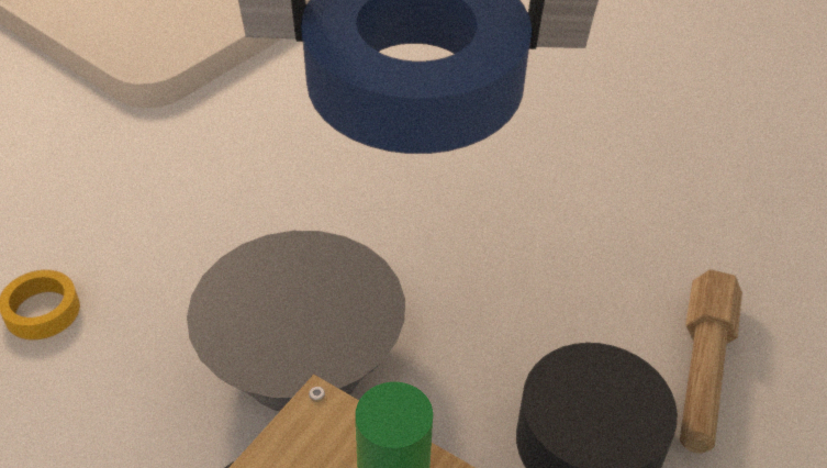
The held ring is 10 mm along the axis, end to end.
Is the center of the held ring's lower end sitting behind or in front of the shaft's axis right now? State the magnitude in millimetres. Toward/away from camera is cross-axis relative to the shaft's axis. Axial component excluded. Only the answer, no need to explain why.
0 mm

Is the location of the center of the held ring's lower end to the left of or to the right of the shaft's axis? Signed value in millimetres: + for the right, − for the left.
3

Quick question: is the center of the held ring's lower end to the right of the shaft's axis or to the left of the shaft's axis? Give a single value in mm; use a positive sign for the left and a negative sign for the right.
-3

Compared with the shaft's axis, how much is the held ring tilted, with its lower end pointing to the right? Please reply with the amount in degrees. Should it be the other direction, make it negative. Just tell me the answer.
0

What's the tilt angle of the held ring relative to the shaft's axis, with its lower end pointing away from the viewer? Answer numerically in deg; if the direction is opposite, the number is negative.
3

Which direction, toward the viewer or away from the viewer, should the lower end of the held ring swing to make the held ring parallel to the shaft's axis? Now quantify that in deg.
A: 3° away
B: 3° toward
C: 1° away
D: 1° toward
B
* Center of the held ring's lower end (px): (415, 79)
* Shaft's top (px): (394, 413)
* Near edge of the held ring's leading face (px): (415, 155)
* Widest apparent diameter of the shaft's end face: 78 px
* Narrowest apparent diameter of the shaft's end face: 66 px
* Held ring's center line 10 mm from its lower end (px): (417, 24)
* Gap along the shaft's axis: 87 mm
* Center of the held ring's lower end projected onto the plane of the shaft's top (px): (407, 412)
